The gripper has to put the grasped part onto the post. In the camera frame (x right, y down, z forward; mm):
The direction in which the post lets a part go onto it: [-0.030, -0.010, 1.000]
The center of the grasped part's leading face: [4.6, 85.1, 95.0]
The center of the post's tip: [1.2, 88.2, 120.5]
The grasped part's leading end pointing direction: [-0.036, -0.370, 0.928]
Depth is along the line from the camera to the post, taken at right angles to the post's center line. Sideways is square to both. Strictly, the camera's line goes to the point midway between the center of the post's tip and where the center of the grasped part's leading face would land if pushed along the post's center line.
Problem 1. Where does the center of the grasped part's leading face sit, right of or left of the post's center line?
right

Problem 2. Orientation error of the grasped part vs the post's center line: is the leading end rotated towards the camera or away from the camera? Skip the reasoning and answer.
towards

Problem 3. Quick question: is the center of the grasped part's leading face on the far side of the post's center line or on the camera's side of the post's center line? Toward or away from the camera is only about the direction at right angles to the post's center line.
camera's side
